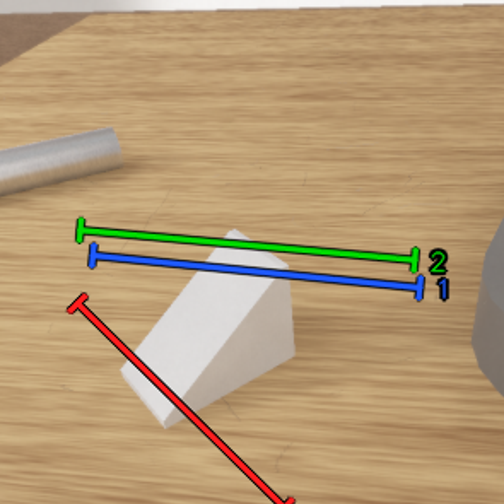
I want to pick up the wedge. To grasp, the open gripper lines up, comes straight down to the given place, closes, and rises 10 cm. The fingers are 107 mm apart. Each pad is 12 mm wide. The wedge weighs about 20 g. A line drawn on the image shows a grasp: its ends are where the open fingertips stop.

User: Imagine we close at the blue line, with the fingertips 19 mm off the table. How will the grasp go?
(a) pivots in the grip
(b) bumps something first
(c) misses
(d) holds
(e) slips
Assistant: e
